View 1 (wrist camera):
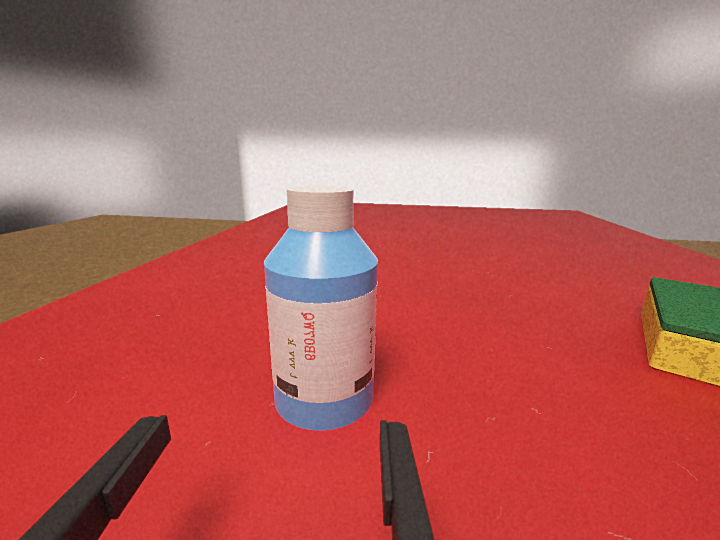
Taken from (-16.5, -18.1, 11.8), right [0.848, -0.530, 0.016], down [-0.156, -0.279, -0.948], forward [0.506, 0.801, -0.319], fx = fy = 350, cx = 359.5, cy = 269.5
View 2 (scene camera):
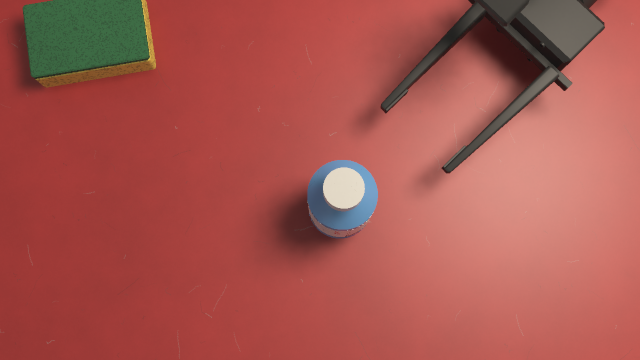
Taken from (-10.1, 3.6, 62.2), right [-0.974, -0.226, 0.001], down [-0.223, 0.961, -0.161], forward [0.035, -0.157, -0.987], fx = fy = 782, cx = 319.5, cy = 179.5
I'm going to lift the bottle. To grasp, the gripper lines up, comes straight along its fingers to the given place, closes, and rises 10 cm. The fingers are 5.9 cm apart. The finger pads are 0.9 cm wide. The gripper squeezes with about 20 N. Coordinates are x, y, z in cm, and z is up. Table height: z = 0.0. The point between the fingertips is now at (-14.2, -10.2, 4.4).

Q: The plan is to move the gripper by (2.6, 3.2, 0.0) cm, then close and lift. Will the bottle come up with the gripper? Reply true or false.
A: false

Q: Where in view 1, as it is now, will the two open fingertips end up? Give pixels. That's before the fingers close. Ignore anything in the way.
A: (235, 349) and (385, 353)

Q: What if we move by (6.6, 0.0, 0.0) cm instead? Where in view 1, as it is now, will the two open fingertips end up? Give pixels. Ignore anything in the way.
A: (366, 359) and (523, 362)

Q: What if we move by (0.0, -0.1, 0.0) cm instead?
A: (170, 427) and (380, 432)

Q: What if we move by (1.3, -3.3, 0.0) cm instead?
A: (248, 496) and (510, 502)

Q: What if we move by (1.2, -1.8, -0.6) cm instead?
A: (231, 471) and (456, 477)

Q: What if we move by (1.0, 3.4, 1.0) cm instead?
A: (186, 333) and (348, 337)

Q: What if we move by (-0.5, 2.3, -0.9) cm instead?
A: (149, 410) and (325, 414)
